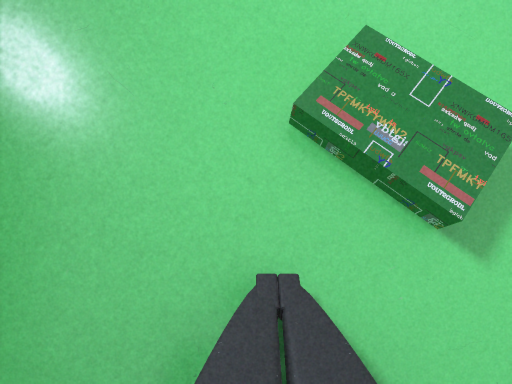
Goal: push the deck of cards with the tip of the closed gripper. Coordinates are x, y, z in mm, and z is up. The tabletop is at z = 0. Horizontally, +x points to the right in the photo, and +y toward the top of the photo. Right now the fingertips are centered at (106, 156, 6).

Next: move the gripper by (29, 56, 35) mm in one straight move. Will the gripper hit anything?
No

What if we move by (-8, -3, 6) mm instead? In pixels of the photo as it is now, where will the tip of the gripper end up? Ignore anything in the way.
(257, 287)
